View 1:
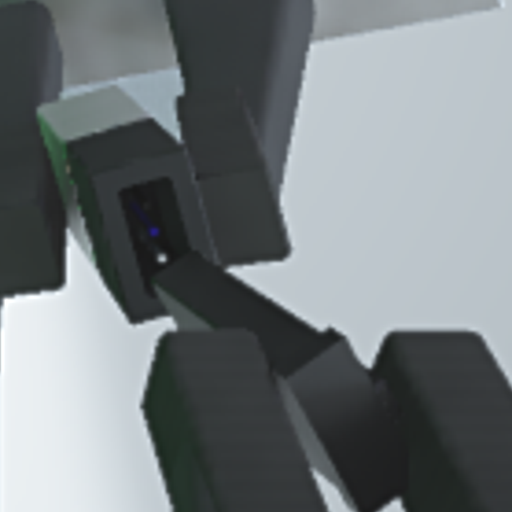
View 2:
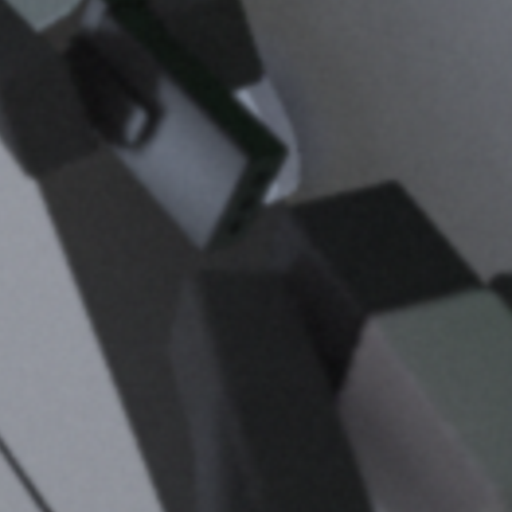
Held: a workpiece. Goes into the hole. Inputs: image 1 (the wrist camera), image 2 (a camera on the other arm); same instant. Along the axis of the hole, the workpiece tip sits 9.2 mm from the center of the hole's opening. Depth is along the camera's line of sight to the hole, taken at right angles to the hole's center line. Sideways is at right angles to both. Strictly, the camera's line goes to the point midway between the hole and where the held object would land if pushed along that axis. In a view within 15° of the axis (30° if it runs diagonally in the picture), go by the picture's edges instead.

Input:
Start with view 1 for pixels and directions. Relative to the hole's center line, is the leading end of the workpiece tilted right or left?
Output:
Left

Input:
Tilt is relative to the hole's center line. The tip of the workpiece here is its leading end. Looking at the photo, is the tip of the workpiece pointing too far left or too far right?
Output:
It's pointing too far left.

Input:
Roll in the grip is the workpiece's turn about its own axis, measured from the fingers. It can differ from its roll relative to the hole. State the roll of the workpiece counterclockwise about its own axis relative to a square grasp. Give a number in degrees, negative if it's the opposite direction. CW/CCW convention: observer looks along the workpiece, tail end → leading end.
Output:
30

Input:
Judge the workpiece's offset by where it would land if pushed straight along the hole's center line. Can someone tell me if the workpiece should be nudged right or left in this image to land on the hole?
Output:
It should be nudged left.

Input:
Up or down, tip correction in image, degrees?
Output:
Up 4°

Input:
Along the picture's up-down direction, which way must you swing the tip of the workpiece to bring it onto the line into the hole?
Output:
Upward

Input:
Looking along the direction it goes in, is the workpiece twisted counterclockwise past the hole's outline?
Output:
Yes.

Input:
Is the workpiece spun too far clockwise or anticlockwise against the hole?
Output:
anticlockwise

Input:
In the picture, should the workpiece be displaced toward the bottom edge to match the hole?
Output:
No

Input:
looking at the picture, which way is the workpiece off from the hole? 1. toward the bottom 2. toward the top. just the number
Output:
1
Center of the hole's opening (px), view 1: (158, 237)
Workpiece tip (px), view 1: (200, 313)
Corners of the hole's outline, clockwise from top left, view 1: (116, 189), (170, 174), (201, 285), (147, 300)
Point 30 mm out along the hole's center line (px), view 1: (286, 391)
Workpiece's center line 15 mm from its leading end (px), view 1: (295, 385)
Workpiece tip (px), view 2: (247, 203)
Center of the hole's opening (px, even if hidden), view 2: (316, 259)
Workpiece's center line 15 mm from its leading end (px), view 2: (141, 90)
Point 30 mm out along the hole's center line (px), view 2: (140, 18)
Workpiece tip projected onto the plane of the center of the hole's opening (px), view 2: (308, 288)
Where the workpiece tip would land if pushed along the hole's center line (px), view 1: (167, 272)

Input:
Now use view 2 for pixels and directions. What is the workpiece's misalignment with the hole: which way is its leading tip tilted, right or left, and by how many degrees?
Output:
Right, 8 degrees

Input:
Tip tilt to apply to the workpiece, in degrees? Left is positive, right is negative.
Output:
+8°
